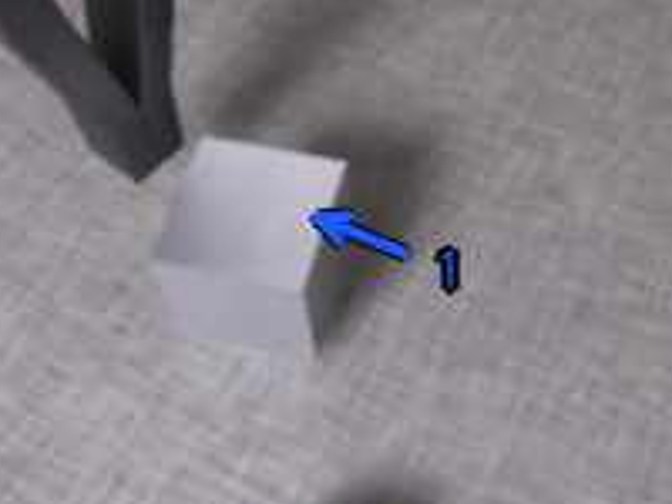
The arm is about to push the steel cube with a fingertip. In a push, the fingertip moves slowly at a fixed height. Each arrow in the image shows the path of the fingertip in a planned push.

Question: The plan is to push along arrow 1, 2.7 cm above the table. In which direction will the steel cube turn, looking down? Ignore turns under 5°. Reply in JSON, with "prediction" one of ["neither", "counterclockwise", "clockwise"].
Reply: {"prediction": "counterclockwise"}
